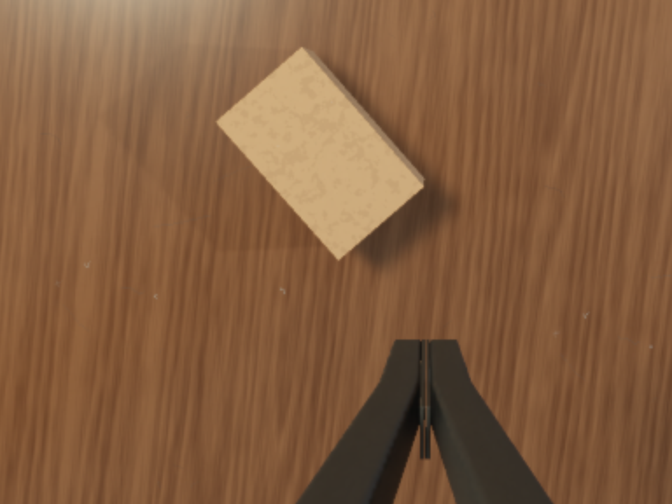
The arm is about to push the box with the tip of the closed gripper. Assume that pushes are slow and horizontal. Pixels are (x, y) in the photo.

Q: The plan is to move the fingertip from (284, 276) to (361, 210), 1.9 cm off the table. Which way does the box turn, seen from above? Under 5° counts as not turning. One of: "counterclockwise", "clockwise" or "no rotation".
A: counterclockwise
